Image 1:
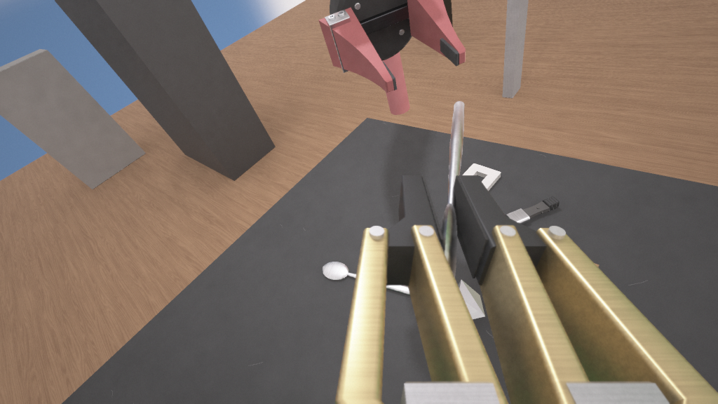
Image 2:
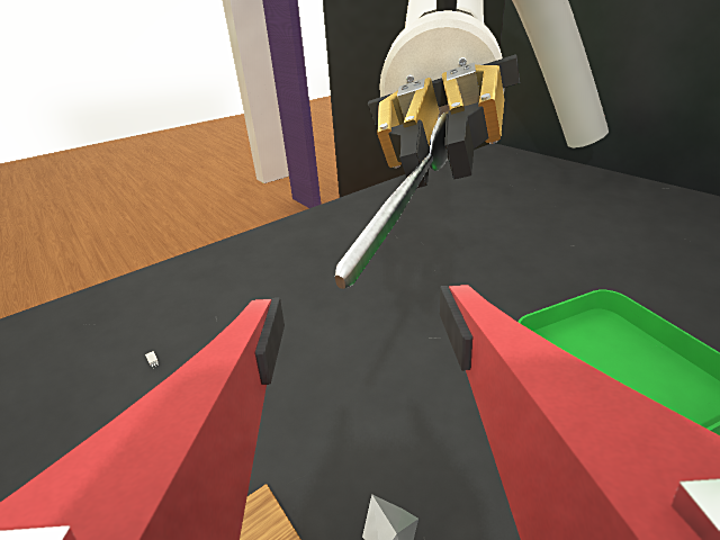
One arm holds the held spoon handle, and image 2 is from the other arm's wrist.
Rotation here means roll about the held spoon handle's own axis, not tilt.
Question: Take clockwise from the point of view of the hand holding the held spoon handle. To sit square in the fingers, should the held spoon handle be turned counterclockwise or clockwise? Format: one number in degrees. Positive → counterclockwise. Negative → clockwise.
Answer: -12
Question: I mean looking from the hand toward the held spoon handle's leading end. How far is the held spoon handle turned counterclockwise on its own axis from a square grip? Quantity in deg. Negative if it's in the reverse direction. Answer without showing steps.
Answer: +12
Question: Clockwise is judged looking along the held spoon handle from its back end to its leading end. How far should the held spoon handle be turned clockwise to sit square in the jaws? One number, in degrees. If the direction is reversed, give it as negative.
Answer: +12
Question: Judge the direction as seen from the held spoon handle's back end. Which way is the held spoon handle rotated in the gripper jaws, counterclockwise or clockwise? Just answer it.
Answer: Counterclockwise
